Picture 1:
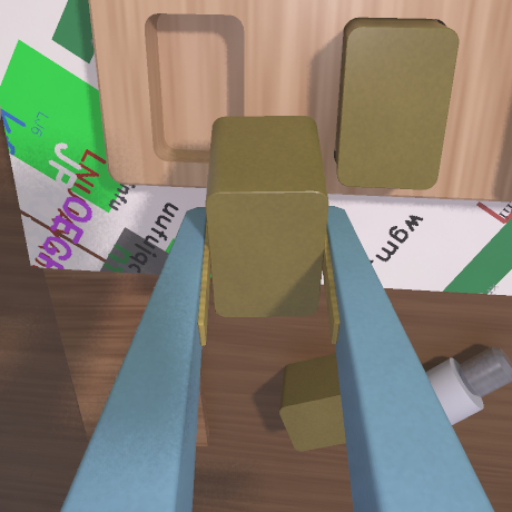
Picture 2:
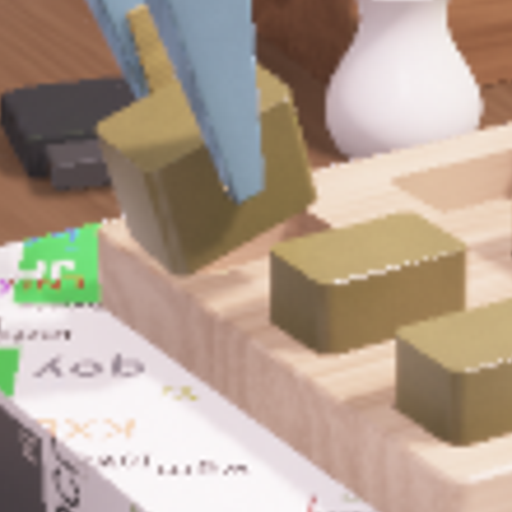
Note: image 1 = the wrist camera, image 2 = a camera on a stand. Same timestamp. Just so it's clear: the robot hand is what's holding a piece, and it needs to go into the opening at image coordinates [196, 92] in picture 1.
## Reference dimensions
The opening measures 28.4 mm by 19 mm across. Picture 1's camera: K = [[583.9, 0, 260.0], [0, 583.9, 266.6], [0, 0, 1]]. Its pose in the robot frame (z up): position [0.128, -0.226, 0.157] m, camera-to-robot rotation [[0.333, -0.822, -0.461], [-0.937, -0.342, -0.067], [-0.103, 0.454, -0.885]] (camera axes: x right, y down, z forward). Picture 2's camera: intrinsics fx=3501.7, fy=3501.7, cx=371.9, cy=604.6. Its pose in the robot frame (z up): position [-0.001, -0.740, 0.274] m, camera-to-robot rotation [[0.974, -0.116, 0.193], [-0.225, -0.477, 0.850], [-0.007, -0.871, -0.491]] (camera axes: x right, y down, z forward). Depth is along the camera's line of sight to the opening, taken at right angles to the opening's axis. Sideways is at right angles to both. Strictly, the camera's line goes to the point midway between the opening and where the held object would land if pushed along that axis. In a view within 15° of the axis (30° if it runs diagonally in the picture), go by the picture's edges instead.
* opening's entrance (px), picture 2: [250, 238]
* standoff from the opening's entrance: 12 mm
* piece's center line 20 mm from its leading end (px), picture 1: [266, 255]
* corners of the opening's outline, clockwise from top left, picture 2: [148, 238], [294, 201], [353, 239], [204, 277]

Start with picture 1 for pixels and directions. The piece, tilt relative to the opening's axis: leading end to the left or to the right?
left

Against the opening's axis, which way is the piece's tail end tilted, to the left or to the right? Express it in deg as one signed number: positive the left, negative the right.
-14.4

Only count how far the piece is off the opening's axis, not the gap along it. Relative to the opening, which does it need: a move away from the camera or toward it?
toward

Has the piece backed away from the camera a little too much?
Yes
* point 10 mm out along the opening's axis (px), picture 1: [185, 103]
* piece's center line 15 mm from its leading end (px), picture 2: [201, 141]
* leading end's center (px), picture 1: [264, 181]
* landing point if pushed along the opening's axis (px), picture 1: [270, 162]
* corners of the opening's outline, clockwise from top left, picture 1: [143, 13], [244, 15], [244, 164], [154, 161]
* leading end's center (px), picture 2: [223, 216]
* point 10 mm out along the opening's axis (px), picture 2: [249, 182]
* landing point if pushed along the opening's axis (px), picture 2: [225, 287]

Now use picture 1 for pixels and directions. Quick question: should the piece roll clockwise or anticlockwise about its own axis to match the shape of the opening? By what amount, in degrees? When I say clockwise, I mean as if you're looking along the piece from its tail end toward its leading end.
0.0°

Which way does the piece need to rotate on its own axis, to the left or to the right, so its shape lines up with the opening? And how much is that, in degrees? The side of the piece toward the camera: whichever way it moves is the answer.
0.0°

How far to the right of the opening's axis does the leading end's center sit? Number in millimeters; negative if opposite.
20

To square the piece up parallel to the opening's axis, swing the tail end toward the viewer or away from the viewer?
toward

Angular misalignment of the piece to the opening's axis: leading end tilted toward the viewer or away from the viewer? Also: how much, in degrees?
toward, 11.7°

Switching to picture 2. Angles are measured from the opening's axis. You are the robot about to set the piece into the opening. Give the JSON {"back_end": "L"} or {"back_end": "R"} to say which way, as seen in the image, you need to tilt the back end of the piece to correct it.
{"back_end": "R"}

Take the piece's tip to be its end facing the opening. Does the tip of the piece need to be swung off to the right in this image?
No.
